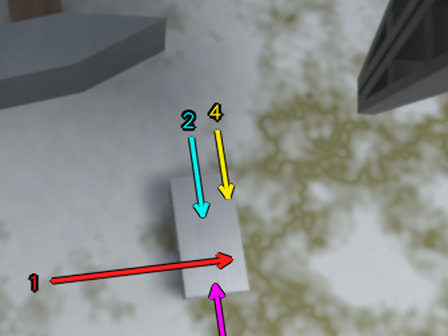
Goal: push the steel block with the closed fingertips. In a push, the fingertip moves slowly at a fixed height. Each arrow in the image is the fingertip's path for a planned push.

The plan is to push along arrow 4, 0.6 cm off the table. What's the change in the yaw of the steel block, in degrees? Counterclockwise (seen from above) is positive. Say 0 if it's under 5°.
-15
